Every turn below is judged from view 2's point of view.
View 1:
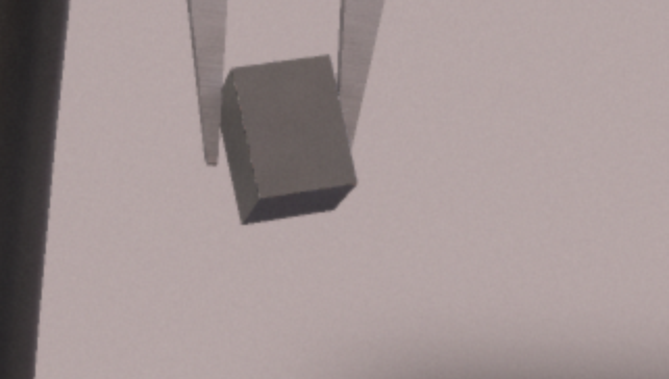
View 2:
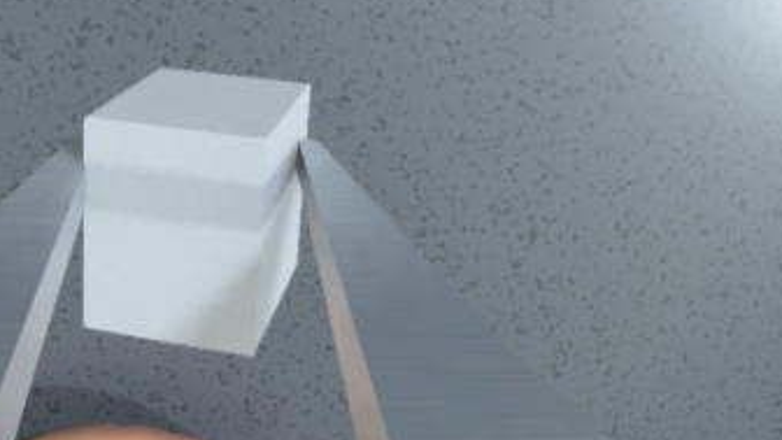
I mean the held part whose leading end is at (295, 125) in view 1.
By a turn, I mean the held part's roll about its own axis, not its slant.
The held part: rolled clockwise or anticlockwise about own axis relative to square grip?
Clockwise

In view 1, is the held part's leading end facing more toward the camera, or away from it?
Toward

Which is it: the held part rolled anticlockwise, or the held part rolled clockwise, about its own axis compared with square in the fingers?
Clockwise
